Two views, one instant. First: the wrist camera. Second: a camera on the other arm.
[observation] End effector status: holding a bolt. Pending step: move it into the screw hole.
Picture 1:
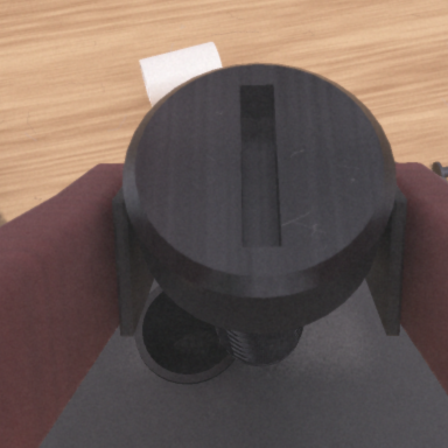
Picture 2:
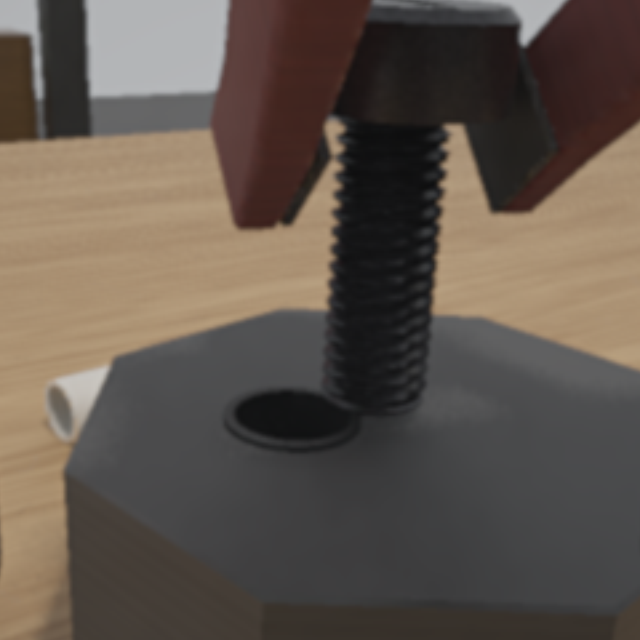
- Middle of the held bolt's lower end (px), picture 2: (372, 395)
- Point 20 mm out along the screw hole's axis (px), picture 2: (297, 310)

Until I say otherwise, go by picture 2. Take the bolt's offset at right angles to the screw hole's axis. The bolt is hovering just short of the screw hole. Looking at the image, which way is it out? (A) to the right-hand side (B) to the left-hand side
A

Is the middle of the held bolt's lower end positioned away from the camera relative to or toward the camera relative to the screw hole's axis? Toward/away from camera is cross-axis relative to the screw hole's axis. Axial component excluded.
Away

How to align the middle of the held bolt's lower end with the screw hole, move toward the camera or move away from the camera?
Toward
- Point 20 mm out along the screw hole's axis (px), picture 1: (180, 294)
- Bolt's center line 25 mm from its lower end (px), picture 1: (259, 282)
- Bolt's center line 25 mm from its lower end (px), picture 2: (382, 267)
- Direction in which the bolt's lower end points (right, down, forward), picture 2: [-0.05, 0.91, 0.40]
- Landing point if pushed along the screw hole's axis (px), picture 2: (371, 403)
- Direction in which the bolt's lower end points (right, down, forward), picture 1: [0.01, 0.52, 0.85]
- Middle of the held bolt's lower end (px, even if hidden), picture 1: (259, 324)
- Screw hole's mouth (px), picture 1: (189, 326)
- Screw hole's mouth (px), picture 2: (292, 414)
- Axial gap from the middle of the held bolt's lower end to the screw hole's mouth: 1.7 mm
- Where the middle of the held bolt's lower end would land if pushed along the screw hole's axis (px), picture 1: (259, 326)

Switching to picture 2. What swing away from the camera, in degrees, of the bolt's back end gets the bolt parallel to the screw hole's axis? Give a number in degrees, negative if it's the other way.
0

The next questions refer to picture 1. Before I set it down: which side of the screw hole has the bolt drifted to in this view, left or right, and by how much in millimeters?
Right, 15.7 millimeters

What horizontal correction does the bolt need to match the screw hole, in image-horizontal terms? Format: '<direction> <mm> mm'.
left 15.7 mm
